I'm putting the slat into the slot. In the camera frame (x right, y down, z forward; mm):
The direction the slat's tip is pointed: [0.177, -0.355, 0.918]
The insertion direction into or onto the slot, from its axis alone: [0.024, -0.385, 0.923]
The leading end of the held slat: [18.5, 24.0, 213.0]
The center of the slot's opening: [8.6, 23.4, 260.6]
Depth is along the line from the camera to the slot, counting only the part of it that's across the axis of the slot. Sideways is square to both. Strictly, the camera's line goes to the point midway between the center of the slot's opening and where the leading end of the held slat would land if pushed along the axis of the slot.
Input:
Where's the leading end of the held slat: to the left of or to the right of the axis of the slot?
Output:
Right

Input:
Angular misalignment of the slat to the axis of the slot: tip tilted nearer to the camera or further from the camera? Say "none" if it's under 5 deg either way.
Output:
none

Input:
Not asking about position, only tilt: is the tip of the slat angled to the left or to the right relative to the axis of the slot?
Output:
Right

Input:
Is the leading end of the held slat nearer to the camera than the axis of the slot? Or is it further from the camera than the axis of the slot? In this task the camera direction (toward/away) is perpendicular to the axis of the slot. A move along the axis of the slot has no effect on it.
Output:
Nearer
